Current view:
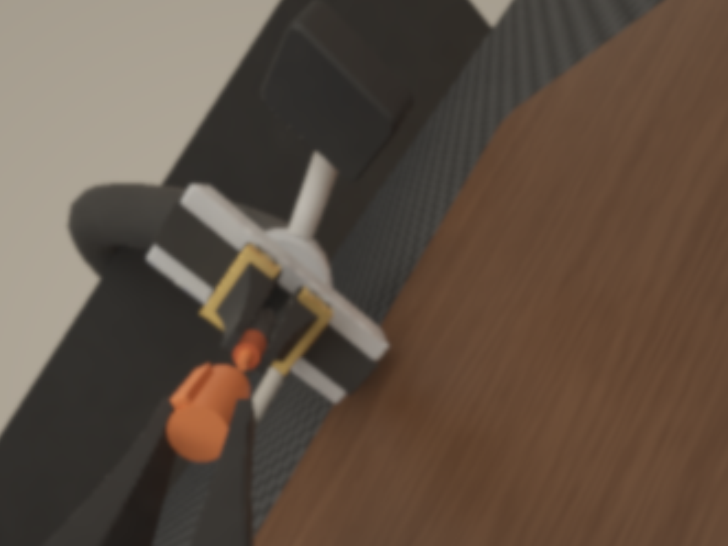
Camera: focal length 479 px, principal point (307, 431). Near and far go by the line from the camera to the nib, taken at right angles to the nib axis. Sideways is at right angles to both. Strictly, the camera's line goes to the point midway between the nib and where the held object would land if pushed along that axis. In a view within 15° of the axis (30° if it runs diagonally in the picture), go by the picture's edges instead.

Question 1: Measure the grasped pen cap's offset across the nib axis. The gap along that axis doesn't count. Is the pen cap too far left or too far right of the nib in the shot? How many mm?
Left, 1.4 mm

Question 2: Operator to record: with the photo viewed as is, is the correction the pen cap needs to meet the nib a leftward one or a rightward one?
Rightward

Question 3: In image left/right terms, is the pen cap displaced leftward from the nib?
Yes
